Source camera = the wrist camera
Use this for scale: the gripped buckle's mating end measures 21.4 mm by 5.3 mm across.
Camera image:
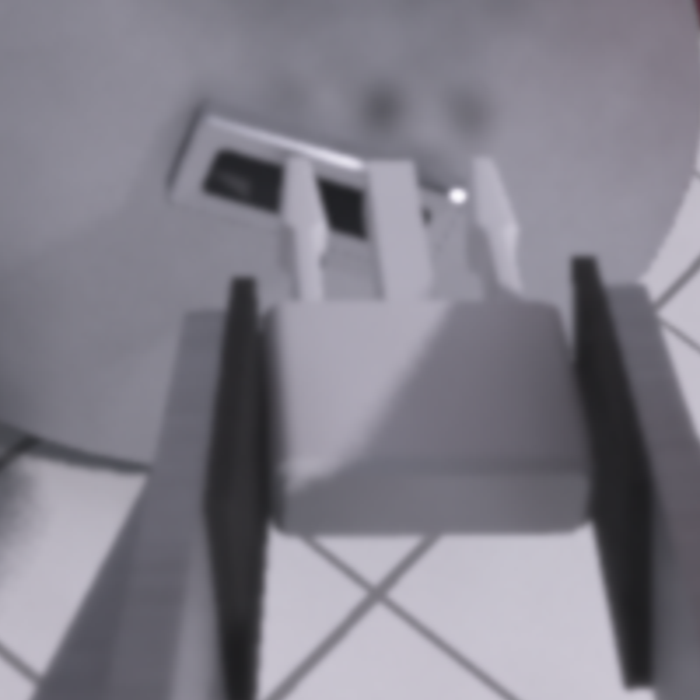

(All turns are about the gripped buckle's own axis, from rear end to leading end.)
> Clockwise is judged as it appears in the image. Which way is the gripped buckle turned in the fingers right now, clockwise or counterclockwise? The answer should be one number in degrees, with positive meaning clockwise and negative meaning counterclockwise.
7
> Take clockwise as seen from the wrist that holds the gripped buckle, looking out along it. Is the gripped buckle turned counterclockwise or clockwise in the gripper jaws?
Clockwise
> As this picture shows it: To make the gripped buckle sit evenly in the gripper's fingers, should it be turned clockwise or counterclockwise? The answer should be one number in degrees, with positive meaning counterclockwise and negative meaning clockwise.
7
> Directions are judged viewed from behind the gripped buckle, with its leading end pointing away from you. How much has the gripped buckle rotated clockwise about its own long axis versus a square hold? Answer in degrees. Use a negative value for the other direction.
7
